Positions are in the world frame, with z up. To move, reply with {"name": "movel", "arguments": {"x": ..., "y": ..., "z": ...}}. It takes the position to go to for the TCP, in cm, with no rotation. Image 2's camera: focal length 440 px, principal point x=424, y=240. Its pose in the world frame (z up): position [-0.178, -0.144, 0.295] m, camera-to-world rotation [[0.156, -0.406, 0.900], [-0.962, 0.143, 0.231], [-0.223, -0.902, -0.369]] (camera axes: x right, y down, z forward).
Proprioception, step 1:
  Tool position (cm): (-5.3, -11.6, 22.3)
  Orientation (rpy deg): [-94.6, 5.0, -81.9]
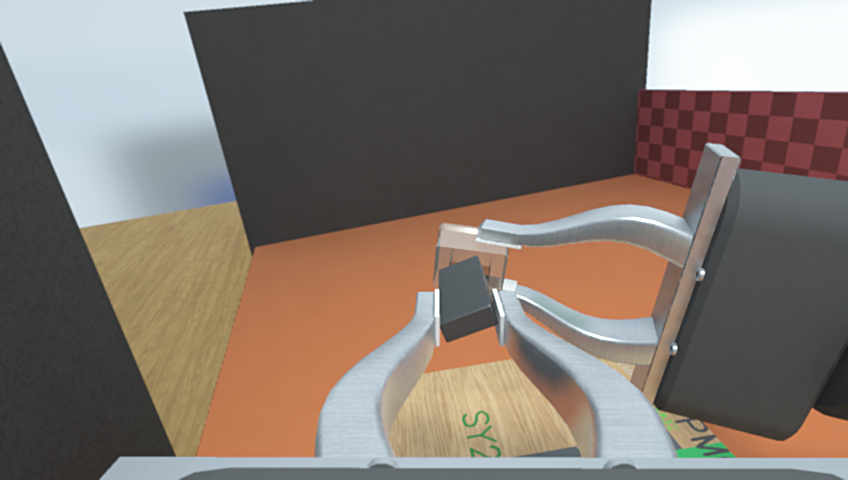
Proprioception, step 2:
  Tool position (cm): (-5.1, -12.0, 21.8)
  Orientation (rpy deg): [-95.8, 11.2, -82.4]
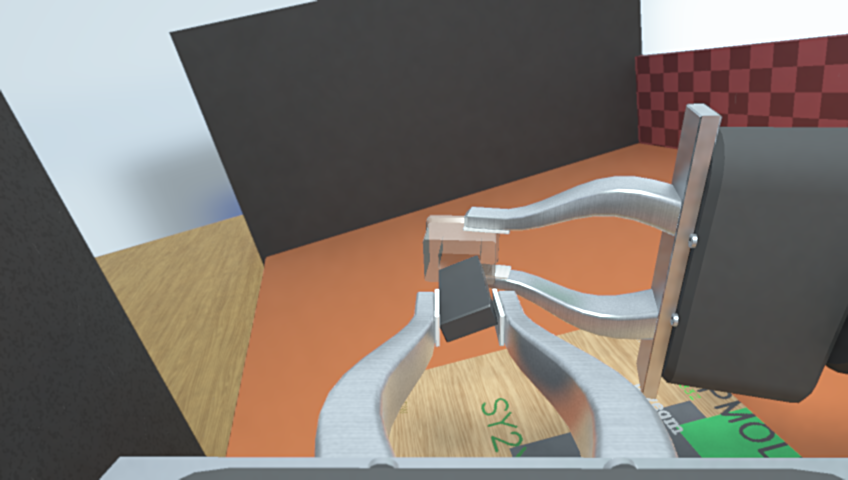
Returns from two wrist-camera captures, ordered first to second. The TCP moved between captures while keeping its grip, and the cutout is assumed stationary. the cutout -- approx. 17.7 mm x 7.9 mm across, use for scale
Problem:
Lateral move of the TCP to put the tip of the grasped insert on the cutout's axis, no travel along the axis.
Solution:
{"name": "movel", "arguments": {"x": -5.1, "y": -11.8, "z": 21.7}}

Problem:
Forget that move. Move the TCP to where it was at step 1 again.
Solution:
{"name": "movel", "arguments": {"x": -5.3, "y": -11.6, "z": 22.3}}
